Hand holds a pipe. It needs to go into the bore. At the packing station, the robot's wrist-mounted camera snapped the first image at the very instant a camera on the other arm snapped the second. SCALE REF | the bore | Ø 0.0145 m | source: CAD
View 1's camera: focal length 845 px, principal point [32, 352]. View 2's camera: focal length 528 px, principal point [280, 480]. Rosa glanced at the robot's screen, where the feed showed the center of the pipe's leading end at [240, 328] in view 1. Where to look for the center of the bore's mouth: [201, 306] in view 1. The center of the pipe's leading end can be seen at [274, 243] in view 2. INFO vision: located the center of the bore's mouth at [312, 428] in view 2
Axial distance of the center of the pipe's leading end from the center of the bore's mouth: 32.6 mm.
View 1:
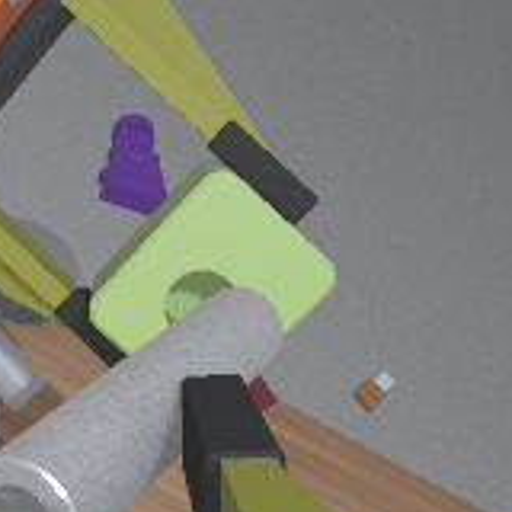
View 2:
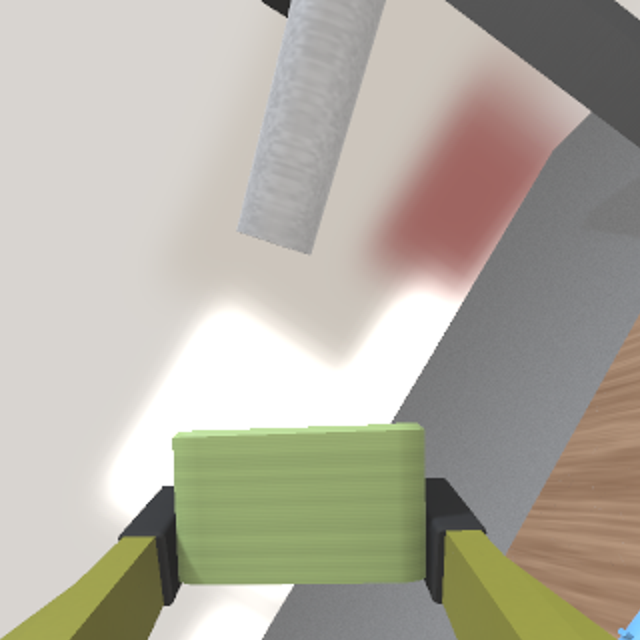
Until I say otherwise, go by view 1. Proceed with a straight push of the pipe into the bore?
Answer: No. Swing the pipe's rear end 25.8° right and 3.9° up in the image, pivoting on its tip. Shift the pipe 3 mm left and 5 mm down in the image. Then slide it straight in.
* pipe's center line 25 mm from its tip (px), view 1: [176, 384]
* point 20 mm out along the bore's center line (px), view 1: [210, 335]
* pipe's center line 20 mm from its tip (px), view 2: [308, 113]
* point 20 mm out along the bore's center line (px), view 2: [309, 315]
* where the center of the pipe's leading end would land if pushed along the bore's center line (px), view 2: [280, 429]
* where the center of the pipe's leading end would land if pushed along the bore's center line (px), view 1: [220, 282]
